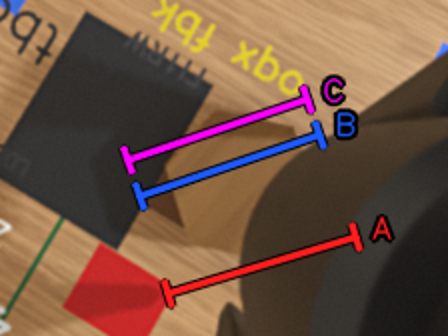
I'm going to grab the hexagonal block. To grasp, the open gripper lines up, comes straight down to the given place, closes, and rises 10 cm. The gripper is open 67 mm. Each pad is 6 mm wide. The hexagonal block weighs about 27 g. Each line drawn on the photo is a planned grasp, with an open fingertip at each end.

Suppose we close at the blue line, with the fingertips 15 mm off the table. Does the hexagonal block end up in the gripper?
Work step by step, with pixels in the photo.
Open fingertips: [139, 196] and [319, 134]
Way in: clear.
The fingers overlap it by 11 mm from their tips.
Width at the pads: 44 mm
Once gripped, the pads press on it head-on.
Weight: about 27 g
Center of mass: [237, 182], 7 mm horizontally from the middle of where it's gripped
The pads can hold that.
Answer: Yes.
